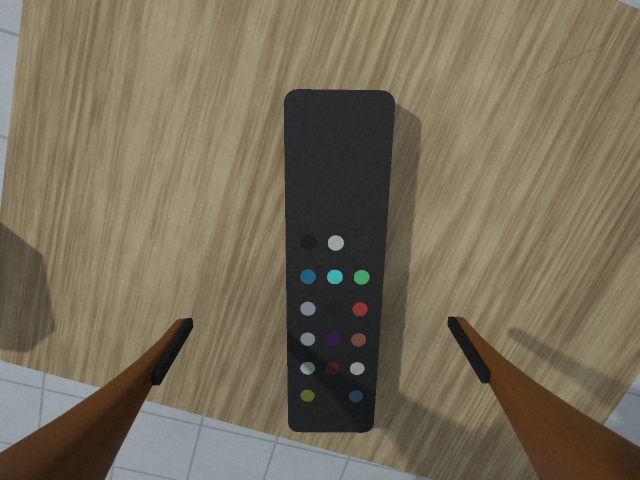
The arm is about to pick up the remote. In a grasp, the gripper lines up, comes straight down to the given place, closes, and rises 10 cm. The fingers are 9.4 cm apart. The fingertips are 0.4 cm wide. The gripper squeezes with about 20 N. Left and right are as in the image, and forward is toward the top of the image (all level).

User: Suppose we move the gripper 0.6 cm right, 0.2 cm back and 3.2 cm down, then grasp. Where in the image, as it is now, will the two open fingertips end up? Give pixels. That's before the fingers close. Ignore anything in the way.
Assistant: (229, 290) and (439, 288)

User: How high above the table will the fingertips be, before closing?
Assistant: 2.0 cm

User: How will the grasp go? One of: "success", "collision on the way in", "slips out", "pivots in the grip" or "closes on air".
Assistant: closes on air
